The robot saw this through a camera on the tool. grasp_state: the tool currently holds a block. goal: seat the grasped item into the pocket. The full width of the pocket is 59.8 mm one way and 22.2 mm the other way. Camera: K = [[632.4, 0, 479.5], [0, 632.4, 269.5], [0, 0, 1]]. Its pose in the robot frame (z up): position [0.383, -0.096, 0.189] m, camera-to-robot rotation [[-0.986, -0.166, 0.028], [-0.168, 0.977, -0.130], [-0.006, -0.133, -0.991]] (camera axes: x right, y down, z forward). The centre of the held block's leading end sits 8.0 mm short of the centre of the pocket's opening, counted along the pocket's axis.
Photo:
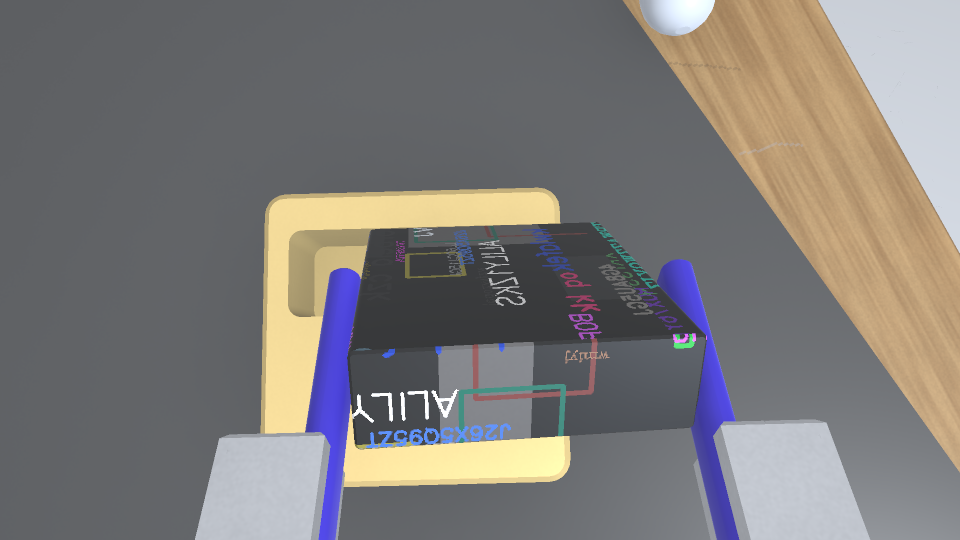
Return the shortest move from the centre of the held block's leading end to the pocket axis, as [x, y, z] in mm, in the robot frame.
[19.9, 5.0, 0.0]

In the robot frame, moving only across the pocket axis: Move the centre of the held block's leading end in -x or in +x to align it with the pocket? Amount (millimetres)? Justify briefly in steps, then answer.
Move right ≈ -20.5 mm, along [-0.99, -0.17, 0.00]
Move down in the image ≈ 1.6 mm, along [-0.17, 0.99, 0.00]
x: -20.5 × -0.99 + 1.6 × -0.17 = 20.0 mm
Answer: 20.0 mm +x

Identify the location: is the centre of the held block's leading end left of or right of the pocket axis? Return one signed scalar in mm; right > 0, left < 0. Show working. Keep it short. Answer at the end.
Bottom at (486, 259), pocket at (406, 270)
Gap along the axis ≈ 8.0 mm
Pushed straight in, it lands at (486, 264)
Its miss has a component of 80.6 px right
Scale that way ≈ 3.94 px/mm
Offset = 80.6 / 3.94 = 20.5 mm
Answer: +20.5

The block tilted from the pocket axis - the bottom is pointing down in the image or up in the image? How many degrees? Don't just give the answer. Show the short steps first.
Bottom at (486, 259)
50 mm back along its center line: (521, 363)
If it were straight, that would be at (488, 213)
The difference has a component of 145.3 px down in the image
At about 6.01 px/mm, that's 145.3 / 6.01 = 24.2 mm
Its back end leans asin(24.2 / 50) = 29° that way, so its bottom points up in the image
Answer: 29° up

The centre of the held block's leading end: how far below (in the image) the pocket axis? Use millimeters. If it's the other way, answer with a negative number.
-1.6

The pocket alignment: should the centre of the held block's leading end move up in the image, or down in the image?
Down

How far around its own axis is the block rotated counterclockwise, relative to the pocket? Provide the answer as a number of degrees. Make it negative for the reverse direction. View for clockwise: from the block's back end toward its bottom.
0

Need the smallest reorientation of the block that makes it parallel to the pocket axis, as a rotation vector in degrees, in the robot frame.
[27, 11, 0]

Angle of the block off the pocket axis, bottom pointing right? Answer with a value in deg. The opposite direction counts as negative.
-6

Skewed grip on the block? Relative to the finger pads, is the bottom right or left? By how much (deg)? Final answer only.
6° left
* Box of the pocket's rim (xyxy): [287, 224, 525, 317]
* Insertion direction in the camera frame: [0.01, 0.13, 0.99]
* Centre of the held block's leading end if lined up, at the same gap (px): (402, 266)
